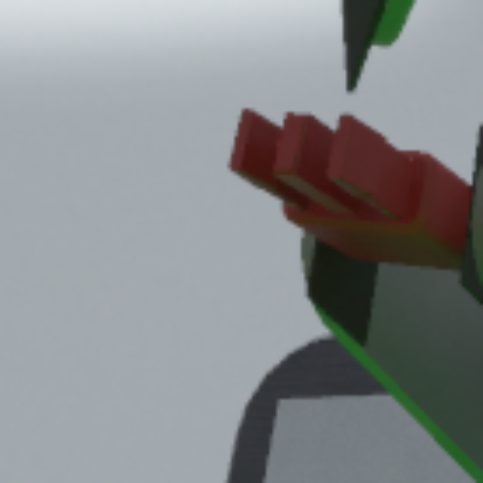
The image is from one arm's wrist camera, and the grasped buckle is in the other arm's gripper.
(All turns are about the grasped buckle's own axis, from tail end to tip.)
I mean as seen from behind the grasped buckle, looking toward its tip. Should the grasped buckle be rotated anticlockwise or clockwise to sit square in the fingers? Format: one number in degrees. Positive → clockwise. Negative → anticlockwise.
10
